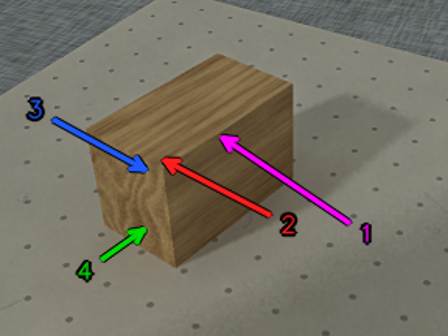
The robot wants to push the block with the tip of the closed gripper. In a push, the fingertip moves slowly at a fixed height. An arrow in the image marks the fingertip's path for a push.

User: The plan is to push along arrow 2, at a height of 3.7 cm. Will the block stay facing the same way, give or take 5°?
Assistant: No
